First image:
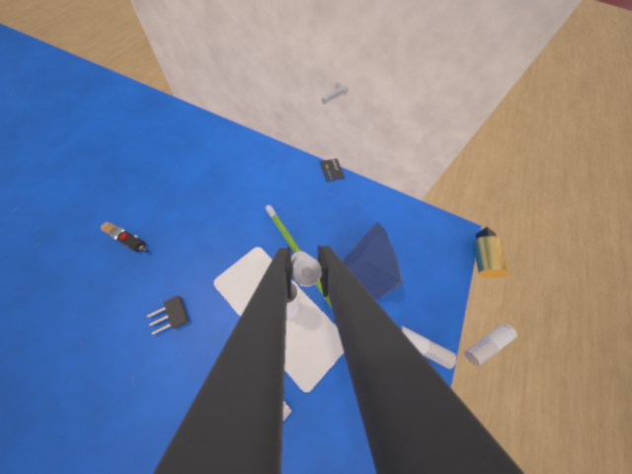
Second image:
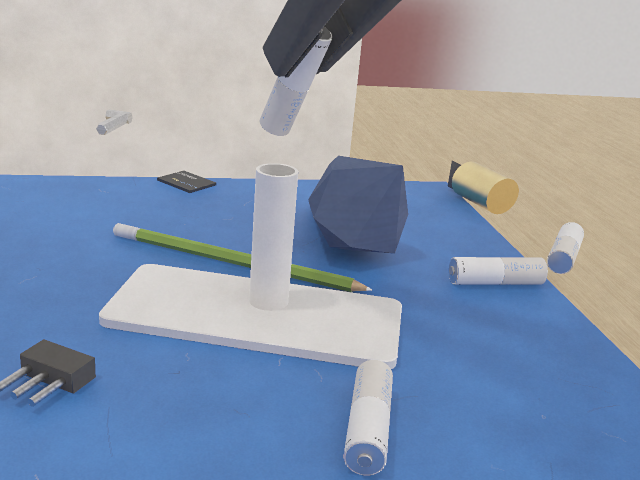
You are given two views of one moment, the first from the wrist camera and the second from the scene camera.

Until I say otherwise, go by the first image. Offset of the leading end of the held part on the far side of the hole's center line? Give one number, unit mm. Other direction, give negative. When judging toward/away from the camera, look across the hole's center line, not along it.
16.9
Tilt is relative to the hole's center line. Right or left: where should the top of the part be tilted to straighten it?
left
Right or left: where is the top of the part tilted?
right
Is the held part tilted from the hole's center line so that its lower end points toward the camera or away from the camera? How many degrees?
away, 25.7 degrees
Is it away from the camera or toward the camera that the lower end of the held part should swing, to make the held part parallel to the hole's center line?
toward
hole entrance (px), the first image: (286, 292)
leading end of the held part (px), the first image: (300, 261)
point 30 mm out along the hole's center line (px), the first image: (285, 279)
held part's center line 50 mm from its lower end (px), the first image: (307, 271)
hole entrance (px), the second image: (277, 170)
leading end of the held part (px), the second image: (274, 126)
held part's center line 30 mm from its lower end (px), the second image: (298, 70)
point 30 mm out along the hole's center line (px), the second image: (281, 100)
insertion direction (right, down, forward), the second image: [-0.08, 0.91, 0.40]
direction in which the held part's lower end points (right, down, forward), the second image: [-0.38, 0.67, 0.64]
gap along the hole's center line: 13.9 mm
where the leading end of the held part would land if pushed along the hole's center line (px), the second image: (272, 156)
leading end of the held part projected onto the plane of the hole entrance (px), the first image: (300, 268)
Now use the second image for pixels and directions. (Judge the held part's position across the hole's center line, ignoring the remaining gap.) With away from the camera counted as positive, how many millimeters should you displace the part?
-19.4 mm
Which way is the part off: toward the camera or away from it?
Away from the camera, 19.4 mm.
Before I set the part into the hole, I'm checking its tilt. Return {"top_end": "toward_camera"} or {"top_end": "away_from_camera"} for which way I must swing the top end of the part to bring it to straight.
{"top_end": "away_from_camera"}
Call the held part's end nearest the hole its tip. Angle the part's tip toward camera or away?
toward
